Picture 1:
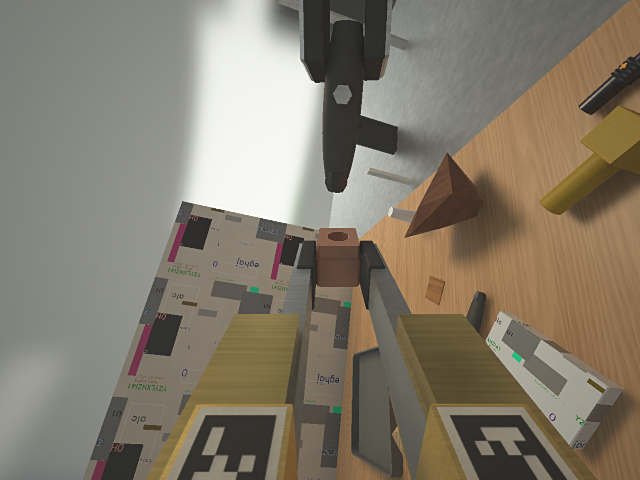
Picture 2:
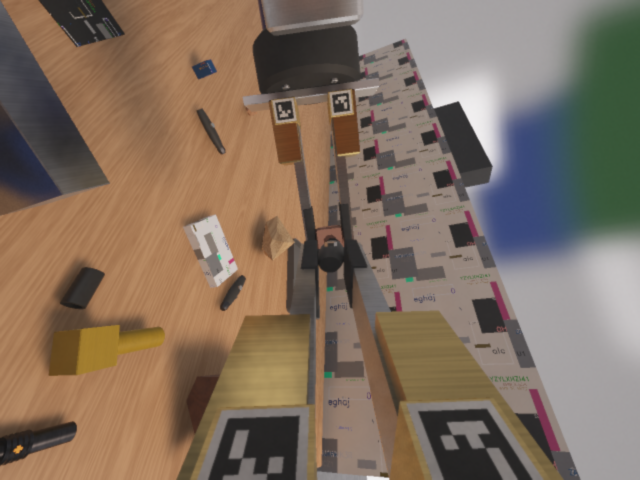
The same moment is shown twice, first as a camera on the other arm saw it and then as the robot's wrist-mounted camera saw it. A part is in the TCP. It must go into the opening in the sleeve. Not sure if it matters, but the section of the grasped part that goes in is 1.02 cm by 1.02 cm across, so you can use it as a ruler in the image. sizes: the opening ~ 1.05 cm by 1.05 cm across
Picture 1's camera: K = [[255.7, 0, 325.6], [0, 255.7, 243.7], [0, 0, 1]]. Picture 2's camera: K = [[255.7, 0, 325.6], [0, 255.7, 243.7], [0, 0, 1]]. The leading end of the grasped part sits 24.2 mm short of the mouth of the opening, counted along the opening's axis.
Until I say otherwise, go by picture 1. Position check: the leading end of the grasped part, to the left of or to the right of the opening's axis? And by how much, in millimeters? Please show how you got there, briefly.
Tip at (335, 190), opening at (338, 236)
Gap along the axis ≈ 24.2 mm
Pushed straight in, it lands at (334, 236)
Its miss has a component of 3.4 px left
Scale that way ≈ 1.93 px/mm
Offset = 3.4 / 1.93 = 1.8 mm
=> Left, 1.8 mm
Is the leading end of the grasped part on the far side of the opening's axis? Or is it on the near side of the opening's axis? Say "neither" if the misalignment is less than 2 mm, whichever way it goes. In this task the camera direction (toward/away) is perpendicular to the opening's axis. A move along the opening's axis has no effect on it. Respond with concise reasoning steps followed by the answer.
Tip at (335, 190), opening at (338, 236)
Gap along the axis ≈ 24.2 mm
Pushed straight in, it lands at (334, 236)
Its miss has a component of 0.3 px to the near side
Scale that way ≈ 0.89 px/mm
Offset = 0.3 / 0.89 = 0.3 mm
=> neither
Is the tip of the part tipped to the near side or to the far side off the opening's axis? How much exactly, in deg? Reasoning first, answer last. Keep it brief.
If it were straight, the part would be seen about 73° from end-on
It's seen about 75° from end-on
Its tail end leans 75 - 73 = 2° to the far side, so its tip points to the near side
=> Near side, 2°
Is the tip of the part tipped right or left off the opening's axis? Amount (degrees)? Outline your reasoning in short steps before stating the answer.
Tip at (335, 190)
50 mm back along its center line: (345, 62)
If it were straight, that would be at (338, 61)
The difference has a component of 7.6 px right
At about 2.63 px/mm, that's 7.6 / 2.63 = 2.9 mm
Its tail end leans asin(2.9 / 50) = 3° that way, so its tip points left
=> Left, 3°
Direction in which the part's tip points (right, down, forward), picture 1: [-0.06, 0.89, 0.44]
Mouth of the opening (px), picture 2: (330, 241)
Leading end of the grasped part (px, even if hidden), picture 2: (333, 244)
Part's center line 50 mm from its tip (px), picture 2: (330, 259)
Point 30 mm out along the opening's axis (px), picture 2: (330, 245)
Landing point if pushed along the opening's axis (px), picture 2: (332, 240)
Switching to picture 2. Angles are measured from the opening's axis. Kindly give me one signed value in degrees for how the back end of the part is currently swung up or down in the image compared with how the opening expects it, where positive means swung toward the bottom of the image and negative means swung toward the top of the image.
+3°
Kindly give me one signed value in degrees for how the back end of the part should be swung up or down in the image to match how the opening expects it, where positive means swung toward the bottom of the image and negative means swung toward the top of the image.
-3°
